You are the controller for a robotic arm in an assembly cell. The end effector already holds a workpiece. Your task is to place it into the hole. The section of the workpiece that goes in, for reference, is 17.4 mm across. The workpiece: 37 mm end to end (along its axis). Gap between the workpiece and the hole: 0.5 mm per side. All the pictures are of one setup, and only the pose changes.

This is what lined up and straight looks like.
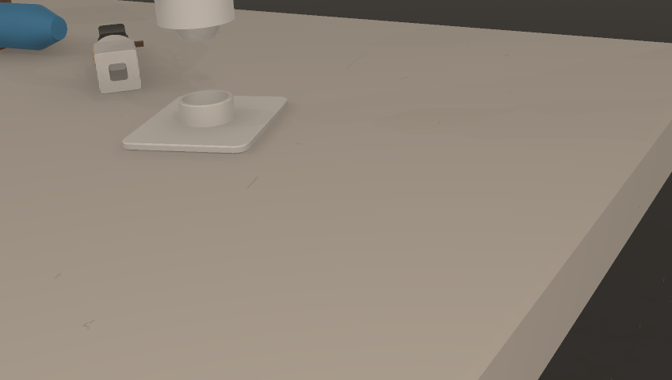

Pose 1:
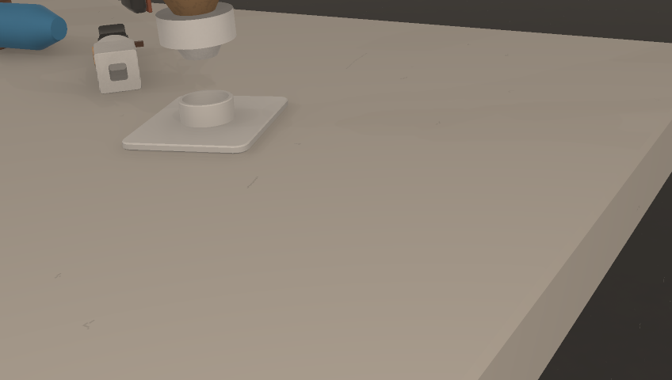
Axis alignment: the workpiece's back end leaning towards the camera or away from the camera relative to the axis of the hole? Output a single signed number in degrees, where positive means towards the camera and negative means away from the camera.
+2
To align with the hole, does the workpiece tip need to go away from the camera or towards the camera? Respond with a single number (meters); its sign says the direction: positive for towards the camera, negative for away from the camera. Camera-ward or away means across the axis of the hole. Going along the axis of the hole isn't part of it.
0.0000
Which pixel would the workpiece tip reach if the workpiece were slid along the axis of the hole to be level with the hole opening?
x=205, y=97
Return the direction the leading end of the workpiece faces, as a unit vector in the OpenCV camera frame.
[0.07, 0.90, 0.43]
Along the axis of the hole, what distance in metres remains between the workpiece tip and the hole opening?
0.0171 m

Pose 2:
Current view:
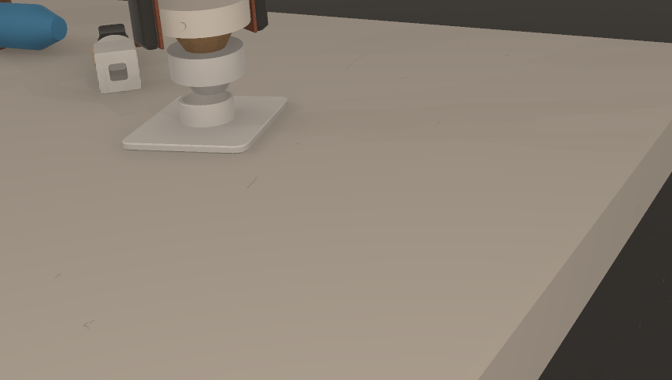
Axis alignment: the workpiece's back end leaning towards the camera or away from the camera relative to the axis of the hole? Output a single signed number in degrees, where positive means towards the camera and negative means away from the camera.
+5
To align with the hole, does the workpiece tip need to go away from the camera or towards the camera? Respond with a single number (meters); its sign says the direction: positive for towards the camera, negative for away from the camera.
+0.0009
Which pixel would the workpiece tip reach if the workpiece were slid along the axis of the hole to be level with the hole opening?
x=211, y=96
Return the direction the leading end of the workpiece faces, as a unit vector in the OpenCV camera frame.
[0.04, 0.88, 0.47]
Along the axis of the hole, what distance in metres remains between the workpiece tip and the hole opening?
0.0031 m

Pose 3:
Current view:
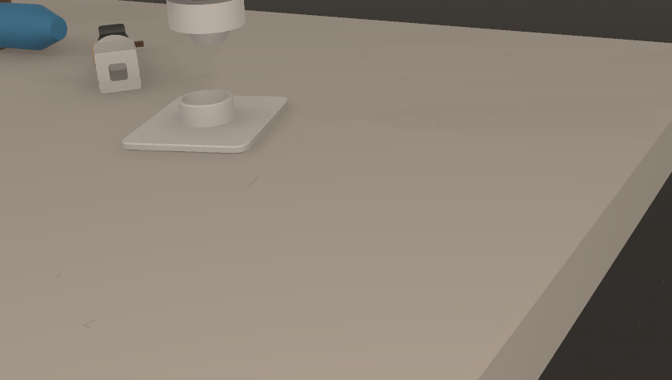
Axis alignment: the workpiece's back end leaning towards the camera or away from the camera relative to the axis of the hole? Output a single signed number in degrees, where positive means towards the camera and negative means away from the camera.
+3
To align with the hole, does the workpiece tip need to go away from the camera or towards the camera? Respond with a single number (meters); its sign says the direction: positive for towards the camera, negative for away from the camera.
+0.0039
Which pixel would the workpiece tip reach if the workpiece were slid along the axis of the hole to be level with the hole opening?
x=215, y=93
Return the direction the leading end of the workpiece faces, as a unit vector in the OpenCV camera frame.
[0.03, 0.90, 0.43]
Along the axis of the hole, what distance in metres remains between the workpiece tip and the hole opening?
0.0217 m

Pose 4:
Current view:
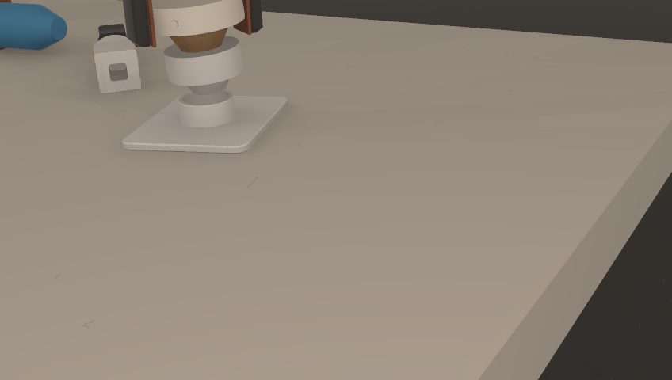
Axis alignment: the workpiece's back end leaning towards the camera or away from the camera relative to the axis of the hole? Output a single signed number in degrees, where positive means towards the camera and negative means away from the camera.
+1
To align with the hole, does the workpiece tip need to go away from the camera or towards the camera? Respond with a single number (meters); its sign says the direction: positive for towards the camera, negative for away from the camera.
+0.0006
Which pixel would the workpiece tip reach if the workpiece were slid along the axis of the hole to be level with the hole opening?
x=210, y=96
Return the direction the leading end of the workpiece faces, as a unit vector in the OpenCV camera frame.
[0.11, 0.90, 0.43]
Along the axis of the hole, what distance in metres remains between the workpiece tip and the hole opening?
0.0031 m

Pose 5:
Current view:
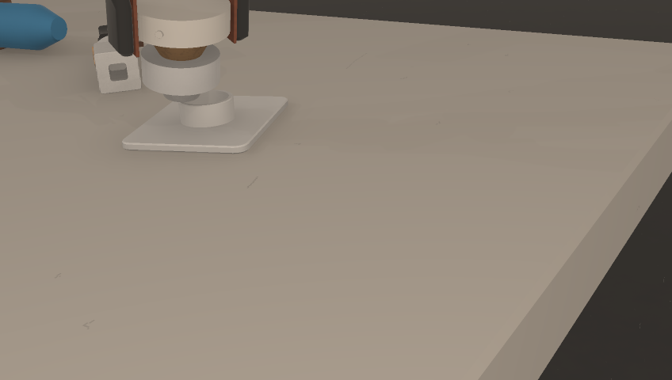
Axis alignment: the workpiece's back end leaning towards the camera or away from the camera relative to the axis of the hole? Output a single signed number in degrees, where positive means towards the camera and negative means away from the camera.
+9
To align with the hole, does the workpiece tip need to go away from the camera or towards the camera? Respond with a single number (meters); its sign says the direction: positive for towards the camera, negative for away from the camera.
-0.0053
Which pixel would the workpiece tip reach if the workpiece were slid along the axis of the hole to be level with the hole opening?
x=182, y=103
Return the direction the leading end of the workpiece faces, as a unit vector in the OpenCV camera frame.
[-0.07, 0.85, 0.52]
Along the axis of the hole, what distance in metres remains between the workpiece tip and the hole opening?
0.0037 m

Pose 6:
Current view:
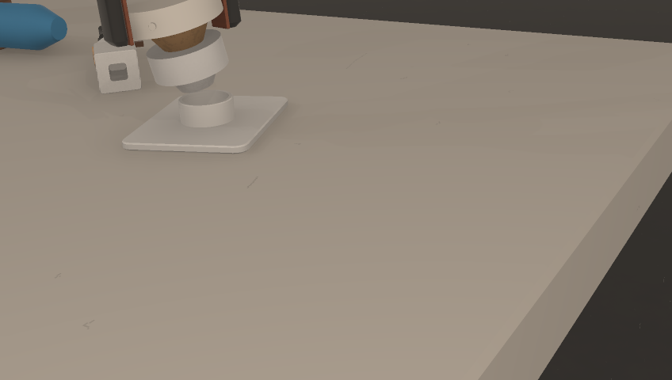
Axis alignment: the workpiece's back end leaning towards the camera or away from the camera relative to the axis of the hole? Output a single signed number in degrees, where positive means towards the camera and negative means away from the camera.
+4
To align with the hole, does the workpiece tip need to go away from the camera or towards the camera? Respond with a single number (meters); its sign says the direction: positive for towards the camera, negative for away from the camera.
-0.0021
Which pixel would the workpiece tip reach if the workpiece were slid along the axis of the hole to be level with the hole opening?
x=198, y=99
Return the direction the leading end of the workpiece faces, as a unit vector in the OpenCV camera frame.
[0.22, 0.85, 0.47]
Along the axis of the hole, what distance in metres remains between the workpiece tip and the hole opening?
0.0058 m

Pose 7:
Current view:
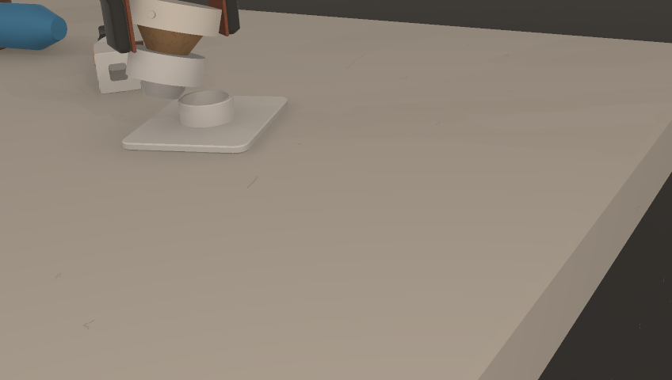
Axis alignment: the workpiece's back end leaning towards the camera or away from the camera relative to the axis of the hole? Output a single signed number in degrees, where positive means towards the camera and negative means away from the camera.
-8
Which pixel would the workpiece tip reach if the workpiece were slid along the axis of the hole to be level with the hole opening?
x=162, y=100
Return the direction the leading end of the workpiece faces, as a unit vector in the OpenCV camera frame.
[-0.18, 0.96, 0.22]
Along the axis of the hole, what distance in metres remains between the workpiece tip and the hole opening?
0.0021 m
